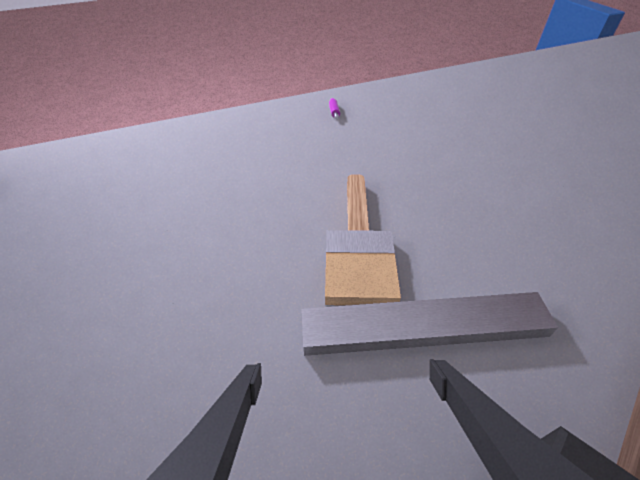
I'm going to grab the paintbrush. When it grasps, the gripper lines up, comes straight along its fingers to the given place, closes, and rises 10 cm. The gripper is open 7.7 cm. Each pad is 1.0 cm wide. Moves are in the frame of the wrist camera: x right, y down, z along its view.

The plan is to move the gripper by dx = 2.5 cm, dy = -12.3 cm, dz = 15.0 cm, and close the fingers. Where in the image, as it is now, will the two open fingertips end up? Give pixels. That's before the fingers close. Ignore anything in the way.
(318, 169) and (406, 167)

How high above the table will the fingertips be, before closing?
5.8 cm

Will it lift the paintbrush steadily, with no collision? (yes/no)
no

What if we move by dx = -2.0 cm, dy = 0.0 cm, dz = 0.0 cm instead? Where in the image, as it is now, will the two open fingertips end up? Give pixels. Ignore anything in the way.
(217, 373) and (384, 369)

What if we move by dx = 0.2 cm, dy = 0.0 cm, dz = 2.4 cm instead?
(273, 356) and (419, 352)
